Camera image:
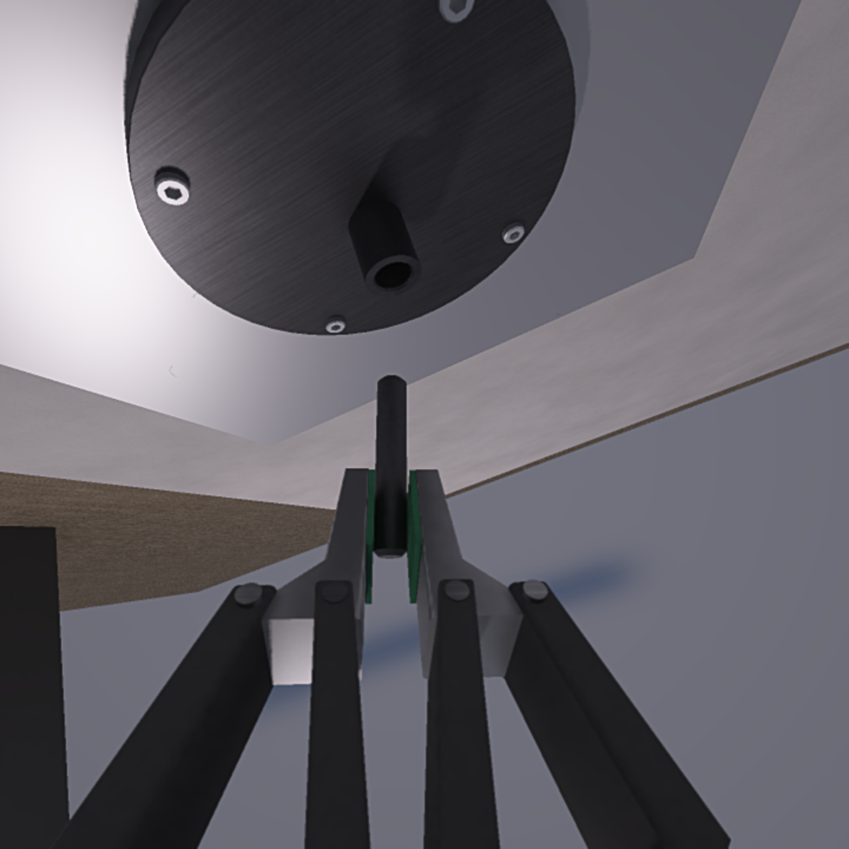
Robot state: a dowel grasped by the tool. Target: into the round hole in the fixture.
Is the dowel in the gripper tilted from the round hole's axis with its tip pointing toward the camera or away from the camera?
away

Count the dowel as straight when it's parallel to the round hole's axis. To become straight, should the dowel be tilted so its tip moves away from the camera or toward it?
It should be tilted so its tip moves toward the camera.

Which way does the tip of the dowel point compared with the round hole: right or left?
Right

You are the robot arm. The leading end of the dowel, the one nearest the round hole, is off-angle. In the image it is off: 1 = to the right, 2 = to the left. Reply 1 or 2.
1

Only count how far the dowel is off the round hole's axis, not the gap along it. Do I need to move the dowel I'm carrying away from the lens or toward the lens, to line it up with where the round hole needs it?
I need to move it toward the lens.

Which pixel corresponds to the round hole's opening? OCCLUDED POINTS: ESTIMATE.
[393, 277]

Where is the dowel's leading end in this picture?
[392, 379]

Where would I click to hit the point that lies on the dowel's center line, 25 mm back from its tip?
[391, 454]

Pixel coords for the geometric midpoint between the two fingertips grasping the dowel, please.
[390, 498]

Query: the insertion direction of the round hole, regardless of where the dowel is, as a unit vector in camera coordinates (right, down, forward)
[-0.30, -0.91, 0.30]

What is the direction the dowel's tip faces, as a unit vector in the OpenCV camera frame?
[-0.02, -0.92, 0.39]

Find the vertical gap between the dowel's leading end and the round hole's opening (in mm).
15.4

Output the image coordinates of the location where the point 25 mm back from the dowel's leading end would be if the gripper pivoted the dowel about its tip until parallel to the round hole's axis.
[415, 453]

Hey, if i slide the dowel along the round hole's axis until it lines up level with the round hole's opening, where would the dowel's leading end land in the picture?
[378, 338]
